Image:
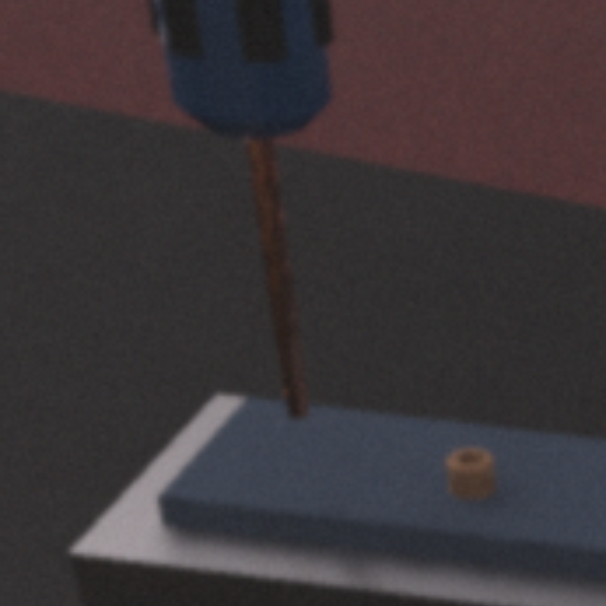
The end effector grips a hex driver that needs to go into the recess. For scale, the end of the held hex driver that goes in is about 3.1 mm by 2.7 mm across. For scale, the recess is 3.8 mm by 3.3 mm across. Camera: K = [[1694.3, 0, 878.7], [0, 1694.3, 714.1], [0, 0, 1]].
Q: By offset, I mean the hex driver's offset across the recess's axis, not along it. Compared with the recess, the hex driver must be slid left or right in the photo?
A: Right
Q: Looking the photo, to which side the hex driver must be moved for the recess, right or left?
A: Right
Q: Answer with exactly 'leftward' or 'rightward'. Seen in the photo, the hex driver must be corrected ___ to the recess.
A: rightward
